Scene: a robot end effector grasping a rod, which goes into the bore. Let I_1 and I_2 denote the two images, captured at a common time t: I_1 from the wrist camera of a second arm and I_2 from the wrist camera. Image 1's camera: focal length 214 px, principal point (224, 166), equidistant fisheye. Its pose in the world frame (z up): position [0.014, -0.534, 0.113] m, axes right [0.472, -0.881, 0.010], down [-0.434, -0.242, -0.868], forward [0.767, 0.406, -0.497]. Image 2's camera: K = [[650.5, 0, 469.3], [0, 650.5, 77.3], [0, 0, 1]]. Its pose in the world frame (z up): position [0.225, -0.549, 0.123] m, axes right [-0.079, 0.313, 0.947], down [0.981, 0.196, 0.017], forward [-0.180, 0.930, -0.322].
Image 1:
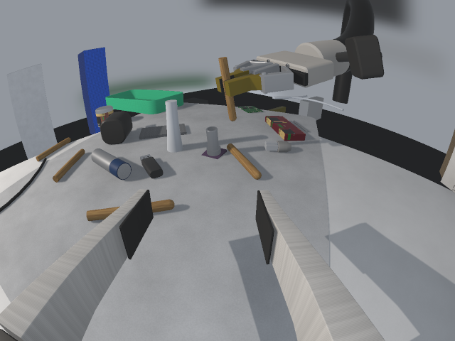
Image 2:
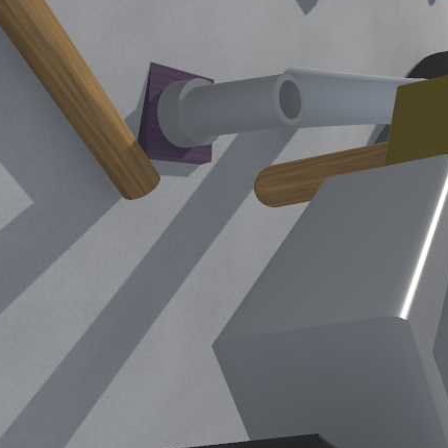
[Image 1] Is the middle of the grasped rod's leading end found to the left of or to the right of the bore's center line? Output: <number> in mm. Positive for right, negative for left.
25.1
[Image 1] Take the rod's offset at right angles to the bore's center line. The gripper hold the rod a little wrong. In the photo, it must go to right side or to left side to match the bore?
Left side
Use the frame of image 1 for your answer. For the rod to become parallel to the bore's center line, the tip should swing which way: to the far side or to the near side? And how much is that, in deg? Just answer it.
near side, 3°
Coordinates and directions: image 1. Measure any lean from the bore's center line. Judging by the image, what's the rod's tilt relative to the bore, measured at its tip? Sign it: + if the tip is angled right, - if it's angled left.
6°
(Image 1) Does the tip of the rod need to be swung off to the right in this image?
No.
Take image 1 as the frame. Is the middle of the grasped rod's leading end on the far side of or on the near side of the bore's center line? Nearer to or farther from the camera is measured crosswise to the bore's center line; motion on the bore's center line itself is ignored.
far side
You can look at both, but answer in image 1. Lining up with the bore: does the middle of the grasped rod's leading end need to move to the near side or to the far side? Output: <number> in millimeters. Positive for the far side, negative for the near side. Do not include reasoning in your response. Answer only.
-10.8
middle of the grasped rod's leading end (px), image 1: (233, 120)
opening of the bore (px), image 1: (211, 128)
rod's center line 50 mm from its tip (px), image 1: (226, 79)
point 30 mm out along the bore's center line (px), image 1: (209, 103)
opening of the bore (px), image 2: (290, 99)
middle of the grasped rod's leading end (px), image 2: (257, 189)
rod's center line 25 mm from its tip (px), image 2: (369, 167)
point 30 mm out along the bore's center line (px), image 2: (406, 84)
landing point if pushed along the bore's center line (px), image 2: (245, 190)
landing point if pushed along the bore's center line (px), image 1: (233, 123)
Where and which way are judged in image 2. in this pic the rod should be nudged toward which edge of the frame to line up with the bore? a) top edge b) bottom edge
a
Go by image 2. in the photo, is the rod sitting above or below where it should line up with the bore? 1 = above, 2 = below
2
